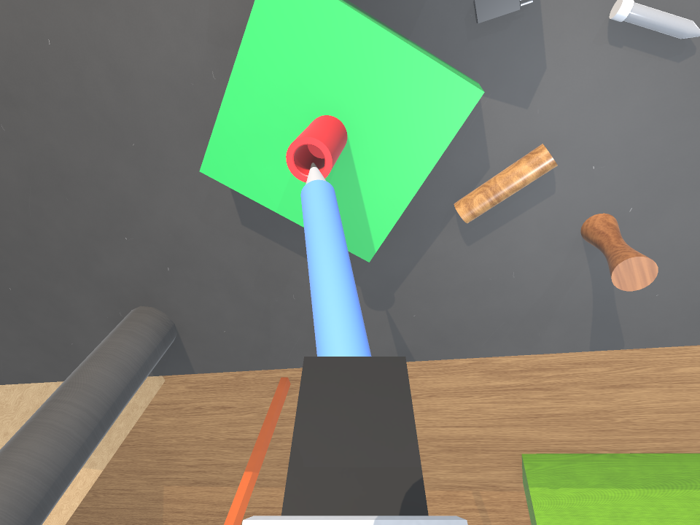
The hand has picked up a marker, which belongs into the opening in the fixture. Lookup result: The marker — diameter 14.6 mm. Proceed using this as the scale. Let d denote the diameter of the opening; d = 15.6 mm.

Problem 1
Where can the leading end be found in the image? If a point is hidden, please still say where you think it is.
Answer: (313, 164)

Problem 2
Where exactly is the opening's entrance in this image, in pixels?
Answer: (309, 160)

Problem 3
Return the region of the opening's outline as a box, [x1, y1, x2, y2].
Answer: [293, 145, 324, 175]

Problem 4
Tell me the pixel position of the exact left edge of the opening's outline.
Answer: (293, 160)

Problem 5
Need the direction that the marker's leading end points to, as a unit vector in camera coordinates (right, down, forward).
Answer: [-0.15, -0.65, 0.75]

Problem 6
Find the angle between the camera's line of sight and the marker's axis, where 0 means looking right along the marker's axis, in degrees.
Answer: 27.8°

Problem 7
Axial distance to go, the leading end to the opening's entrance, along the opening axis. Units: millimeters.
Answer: 5.9 mm

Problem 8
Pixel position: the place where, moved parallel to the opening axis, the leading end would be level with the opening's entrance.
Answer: (315, 160)

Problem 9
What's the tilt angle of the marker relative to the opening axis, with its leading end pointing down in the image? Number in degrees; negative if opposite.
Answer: -9.2

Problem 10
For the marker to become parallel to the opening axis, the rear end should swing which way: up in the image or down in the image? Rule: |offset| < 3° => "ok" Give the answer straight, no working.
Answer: up

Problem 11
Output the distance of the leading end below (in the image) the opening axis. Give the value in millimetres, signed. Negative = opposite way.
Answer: -0.4

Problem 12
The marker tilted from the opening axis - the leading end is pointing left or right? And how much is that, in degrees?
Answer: left, 16.9°

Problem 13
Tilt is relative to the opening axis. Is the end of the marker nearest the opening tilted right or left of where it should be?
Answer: left
